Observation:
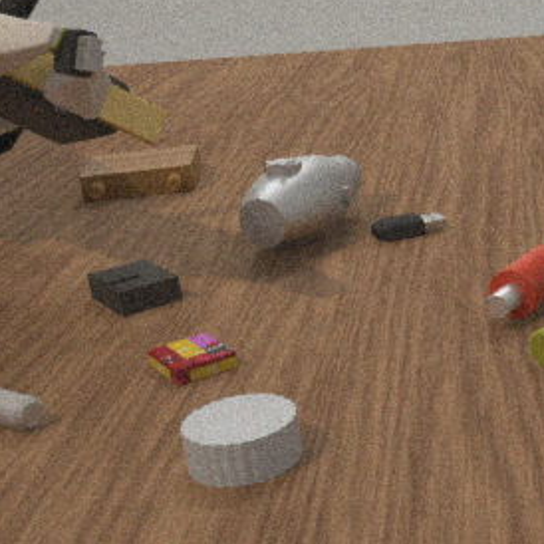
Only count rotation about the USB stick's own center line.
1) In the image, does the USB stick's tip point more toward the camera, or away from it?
Toward

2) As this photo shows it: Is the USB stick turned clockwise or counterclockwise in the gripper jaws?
Counterclockwise

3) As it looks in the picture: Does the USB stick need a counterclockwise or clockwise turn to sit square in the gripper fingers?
Clockwise

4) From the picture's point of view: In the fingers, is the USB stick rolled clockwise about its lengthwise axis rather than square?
No
